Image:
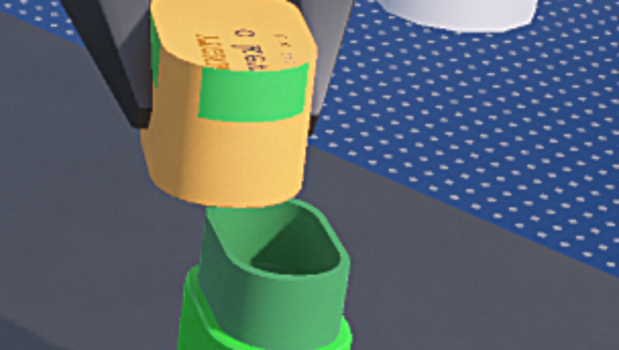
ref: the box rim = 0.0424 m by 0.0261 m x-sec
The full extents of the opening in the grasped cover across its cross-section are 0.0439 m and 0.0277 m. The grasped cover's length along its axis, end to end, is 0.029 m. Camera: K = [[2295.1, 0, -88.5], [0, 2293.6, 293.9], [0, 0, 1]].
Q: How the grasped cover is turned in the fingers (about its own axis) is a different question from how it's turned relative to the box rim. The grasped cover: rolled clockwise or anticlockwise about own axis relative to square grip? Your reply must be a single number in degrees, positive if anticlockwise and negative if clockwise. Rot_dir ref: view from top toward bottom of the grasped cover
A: 0

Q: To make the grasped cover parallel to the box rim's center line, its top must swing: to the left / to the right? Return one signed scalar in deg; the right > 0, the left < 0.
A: +1

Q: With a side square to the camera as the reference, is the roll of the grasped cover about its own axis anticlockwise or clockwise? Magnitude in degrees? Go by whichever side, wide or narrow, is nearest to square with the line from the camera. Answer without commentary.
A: Anticlockwise, 10 degrees

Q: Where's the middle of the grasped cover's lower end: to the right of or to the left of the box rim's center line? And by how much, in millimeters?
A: Left, 13.9 mm

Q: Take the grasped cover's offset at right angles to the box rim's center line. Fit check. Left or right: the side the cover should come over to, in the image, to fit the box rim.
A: Right

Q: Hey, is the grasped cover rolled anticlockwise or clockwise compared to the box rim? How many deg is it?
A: Clockwise, 5 degrees

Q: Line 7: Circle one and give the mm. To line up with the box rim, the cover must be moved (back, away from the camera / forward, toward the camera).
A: Back, away from the camera, 11.8 mm

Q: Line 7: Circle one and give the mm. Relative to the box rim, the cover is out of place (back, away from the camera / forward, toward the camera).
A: Forward, toward the camera, 11.8 mm
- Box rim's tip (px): (276, 235)
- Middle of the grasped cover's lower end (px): (219, 160)
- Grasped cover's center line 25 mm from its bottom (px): (230, 45)
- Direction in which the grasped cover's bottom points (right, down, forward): [-0.03, 0.89, 0.46]
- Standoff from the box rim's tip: 20.8 mm
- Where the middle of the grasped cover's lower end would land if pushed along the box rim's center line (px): (207, 250)
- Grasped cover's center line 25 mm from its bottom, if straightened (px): (233, 45)
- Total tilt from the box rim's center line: 1 degree
